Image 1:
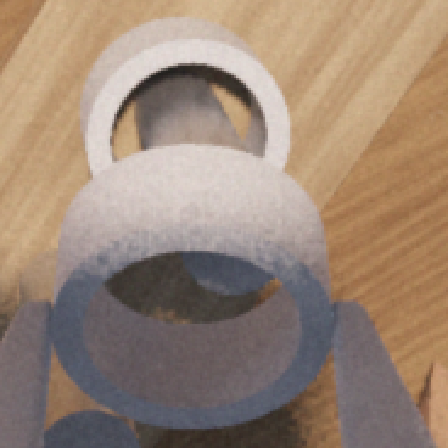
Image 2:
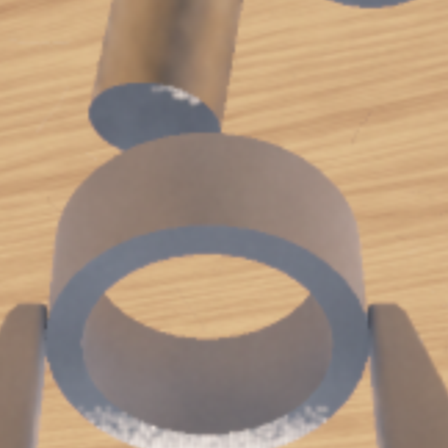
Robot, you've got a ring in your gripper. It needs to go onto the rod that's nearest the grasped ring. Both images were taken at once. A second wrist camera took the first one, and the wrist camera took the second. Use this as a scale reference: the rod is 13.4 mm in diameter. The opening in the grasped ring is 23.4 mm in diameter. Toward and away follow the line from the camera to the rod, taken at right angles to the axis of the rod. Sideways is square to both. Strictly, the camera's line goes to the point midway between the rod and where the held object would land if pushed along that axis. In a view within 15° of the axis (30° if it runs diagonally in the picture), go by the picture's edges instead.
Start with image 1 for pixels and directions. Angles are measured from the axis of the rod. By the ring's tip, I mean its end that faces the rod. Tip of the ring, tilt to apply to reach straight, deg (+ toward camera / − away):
-15°

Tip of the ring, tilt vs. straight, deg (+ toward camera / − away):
15°

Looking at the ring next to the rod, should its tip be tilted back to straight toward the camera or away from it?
Its tip should be tilted back away from the camera.

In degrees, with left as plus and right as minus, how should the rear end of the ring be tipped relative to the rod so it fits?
-14°

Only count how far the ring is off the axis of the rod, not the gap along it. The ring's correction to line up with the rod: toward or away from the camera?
Away

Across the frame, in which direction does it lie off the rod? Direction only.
left

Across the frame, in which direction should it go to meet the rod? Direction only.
right

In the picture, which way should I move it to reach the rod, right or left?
right
